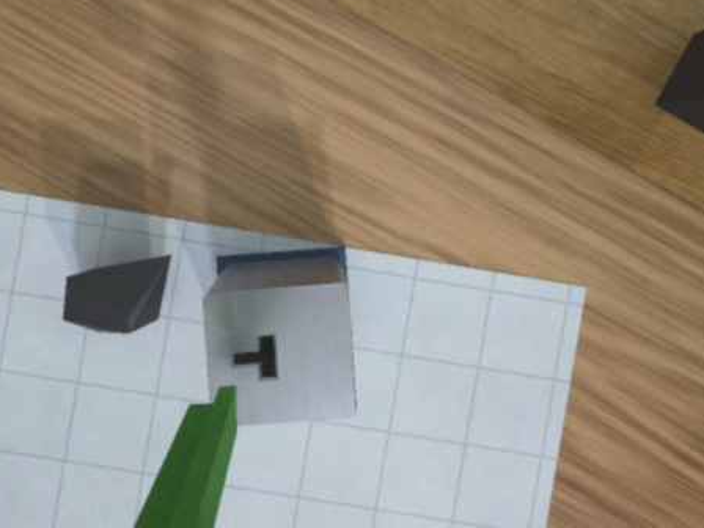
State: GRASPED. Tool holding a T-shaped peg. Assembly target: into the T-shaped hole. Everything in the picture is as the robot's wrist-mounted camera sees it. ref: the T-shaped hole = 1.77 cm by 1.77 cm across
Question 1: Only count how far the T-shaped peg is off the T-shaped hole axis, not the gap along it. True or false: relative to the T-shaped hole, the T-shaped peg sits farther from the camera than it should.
True
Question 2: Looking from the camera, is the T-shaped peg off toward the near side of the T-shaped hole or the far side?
Far side
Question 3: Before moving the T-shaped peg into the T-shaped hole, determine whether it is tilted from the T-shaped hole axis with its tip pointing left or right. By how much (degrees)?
0 deg
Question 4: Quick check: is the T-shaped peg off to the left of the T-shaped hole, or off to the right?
It's off to the left.
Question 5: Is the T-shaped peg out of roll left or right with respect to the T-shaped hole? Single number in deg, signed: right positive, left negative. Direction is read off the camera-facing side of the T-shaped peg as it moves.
3
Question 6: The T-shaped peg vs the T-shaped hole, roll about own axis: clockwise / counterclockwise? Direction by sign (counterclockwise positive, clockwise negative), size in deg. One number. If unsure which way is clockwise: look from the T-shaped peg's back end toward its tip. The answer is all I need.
-3
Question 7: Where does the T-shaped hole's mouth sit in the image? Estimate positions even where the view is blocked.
[253, 358]
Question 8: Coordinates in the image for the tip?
[213, 409]
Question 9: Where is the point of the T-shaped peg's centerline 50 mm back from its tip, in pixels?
[173, 521]
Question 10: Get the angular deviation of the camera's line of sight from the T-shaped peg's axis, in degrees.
32 deg
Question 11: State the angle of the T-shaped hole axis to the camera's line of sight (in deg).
26 deg
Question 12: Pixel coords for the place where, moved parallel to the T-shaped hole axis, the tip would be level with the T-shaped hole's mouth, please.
[224, 378]
